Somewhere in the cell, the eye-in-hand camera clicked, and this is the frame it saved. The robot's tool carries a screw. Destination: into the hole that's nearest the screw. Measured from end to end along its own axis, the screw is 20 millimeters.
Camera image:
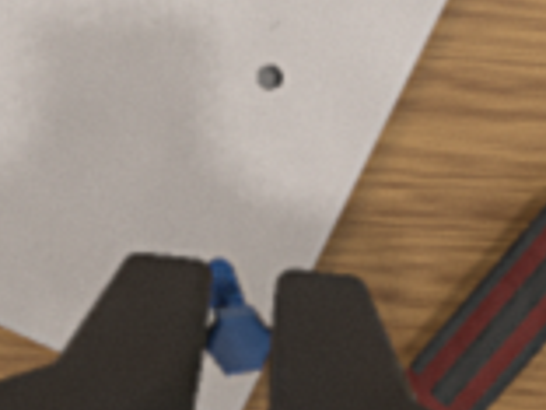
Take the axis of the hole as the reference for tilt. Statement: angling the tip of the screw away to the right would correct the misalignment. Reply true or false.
true

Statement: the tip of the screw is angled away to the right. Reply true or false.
false

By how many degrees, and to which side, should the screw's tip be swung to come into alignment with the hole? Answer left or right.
10 degrees, right

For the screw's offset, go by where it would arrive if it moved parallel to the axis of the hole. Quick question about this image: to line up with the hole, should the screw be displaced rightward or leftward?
It should be displaced rightward.

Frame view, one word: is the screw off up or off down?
down

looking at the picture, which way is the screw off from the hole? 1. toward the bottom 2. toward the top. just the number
1

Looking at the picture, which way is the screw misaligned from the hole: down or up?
Down
